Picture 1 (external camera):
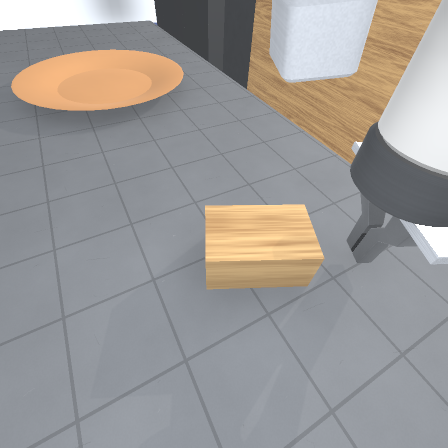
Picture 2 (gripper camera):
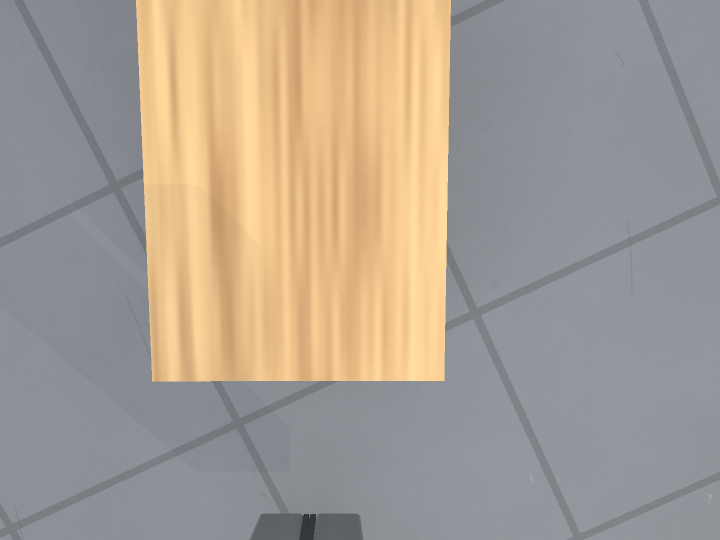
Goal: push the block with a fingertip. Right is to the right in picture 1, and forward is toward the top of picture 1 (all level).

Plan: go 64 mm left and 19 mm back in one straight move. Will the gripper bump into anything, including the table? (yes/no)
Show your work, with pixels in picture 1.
Path of the gripper's tip: (358, 250) to (277, 271)
Height above the table: 10 mm to 10 mm
After 38 mm, a finger hits the block at (315, 234).
Answer: yes
